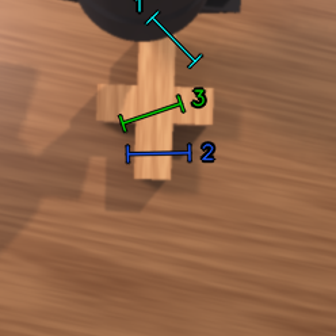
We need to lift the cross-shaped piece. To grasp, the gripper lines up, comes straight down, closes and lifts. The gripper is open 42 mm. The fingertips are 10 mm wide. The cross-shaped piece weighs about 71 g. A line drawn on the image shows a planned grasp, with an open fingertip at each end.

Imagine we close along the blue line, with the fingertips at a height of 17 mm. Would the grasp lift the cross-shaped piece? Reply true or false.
true
